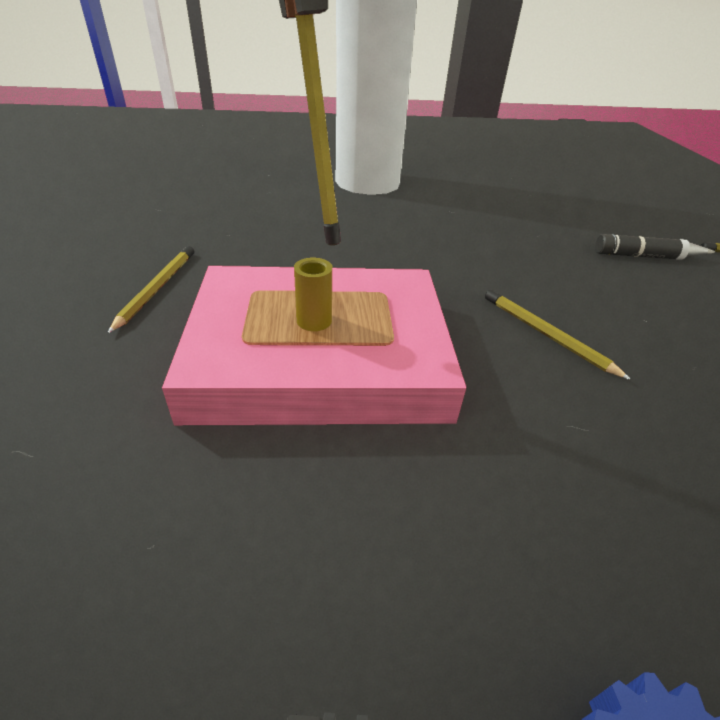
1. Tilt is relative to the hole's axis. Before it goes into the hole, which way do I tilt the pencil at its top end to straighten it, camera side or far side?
Camera side

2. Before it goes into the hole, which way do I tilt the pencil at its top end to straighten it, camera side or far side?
Camera side

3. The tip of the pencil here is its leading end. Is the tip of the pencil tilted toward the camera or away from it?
toward

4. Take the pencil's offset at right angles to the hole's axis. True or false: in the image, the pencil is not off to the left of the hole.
True

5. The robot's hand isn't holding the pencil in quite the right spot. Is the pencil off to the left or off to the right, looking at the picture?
It's off to the right.

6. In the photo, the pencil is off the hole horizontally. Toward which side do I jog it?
The left side

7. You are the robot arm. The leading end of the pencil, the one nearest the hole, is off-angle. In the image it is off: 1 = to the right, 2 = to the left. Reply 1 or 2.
1

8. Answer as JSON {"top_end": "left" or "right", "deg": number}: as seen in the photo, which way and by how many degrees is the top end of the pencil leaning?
{"top_end": "left", "deg": 7.7}

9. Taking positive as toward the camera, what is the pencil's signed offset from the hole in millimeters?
-1.9 mm

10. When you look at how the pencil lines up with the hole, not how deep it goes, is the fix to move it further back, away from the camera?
No

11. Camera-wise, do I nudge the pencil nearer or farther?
nearer
